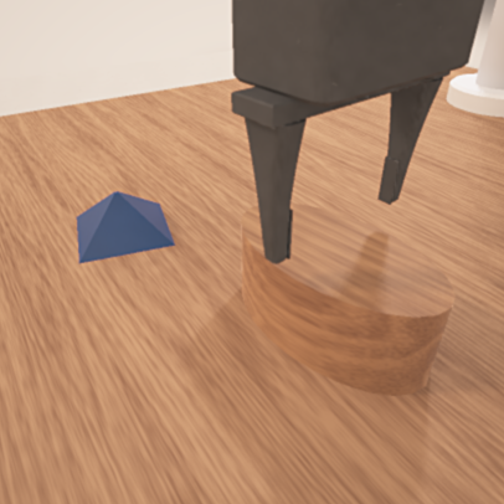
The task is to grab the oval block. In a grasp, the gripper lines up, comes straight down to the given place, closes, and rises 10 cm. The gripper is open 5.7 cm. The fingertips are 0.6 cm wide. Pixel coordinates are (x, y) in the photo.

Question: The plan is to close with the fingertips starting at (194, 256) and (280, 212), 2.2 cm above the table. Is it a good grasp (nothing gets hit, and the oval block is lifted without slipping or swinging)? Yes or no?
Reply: No
